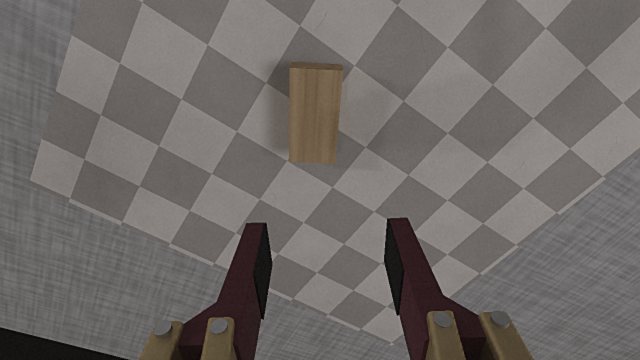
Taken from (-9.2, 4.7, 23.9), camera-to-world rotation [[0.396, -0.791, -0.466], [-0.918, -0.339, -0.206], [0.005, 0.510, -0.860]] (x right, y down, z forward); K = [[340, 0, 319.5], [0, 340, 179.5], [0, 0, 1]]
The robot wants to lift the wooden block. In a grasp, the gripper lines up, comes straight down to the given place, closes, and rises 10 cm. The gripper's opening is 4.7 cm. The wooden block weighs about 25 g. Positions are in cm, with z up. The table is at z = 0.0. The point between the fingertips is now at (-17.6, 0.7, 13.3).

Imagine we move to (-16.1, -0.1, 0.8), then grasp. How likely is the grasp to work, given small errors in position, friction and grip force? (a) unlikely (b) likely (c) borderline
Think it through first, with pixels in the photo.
Open fingertips: (309, 114) and (375, 111)
Their height above the table: 0.8 cm
Way in: a finger hits the wooden block at (308, 134).
Answer: a

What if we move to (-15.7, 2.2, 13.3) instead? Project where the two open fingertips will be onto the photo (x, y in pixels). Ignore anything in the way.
(248, 197) and (374, 192)

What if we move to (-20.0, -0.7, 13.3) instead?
(282, 291) and (387, 288)

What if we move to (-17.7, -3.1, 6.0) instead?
(342, 184) and (419, 182)

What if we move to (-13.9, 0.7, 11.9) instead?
(304, 154) and (425, 149)

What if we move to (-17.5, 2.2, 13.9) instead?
(230, 242) and (354, 238)

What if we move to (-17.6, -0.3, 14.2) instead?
(292, 267) and (412, 263)

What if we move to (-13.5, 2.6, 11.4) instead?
(263, 122) and (384, 117)

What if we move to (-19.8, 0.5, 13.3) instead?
(257, 281) and (364, 278)
